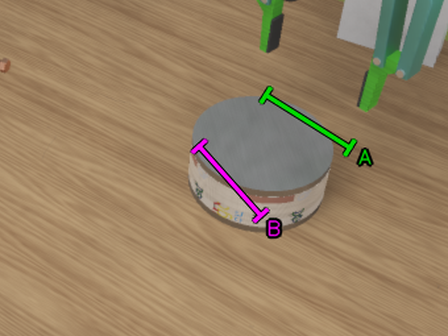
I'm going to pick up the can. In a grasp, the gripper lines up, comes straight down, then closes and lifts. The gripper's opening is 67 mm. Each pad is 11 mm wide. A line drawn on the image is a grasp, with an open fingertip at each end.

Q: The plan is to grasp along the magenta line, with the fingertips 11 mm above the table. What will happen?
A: A finger hits the can on the way in.
